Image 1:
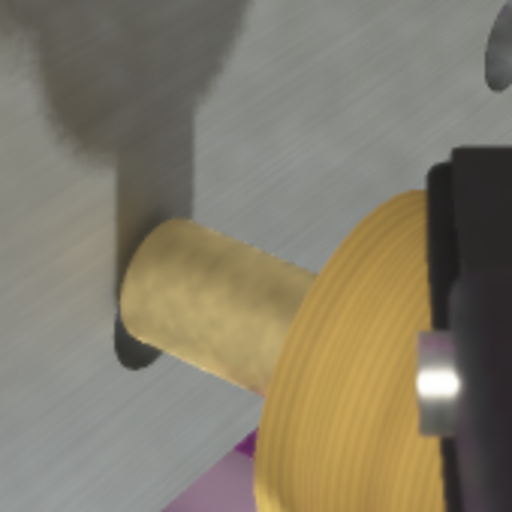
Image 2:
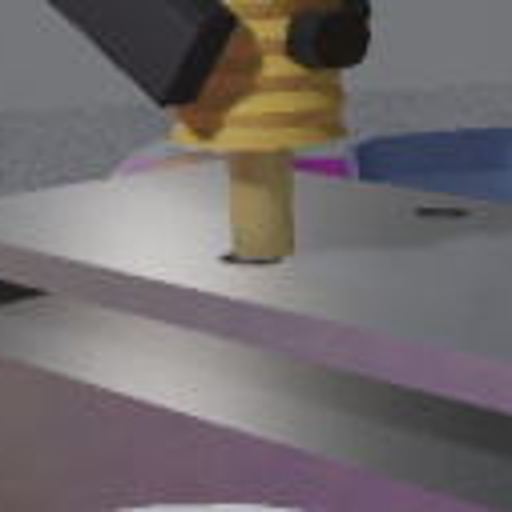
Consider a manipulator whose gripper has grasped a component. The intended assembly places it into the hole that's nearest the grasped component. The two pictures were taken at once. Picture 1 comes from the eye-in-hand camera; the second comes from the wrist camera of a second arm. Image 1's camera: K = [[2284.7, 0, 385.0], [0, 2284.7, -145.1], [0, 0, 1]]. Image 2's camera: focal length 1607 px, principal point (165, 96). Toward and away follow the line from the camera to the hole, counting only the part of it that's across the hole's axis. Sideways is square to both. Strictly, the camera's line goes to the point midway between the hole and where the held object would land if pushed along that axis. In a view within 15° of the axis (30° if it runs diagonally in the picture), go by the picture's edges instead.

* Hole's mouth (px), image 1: (153, 307)
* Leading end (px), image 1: (157, 276)
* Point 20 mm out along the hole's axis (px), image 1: (393, 402)
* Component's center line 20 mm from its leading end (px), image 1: (395, 382)
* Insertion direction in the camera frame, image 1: [-0.85, -0.23, 0.47]
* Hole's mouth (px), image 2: (250, 258)
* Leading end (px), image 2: (263, 253)
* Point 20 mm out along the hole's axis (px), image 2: (250, 120)
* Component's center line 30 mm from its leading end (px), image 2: (256, 47)
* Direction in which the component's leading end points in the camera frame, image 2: [0.04, 0.99, 0.14]
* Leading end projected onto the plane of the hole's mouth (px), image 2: (263, 255)
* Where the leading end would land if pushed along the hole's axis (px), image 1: (154, 274)

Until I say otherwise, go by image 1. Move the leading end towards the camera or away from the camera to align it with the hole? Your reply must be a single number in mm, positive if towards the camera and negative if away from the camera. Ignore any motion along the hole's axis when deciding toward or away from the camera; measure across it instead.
-1.6

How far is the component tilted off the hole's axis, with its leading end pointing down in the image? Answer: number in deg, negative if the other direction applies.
-2

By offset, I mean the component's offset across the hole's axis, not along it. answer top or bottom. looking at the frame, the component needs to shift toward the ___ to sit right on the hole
bottom

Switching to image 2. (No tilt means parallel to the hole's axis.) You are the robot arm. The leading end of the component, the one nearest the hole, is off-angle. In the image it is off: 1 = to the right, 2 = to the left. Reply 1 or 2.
1

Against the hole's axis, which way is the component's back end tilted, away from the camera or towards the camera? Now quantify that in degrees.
Towards, 1 degree

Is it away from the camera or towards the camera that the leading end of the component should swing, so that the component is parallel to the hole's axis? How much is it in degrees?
Towards, 1 degree
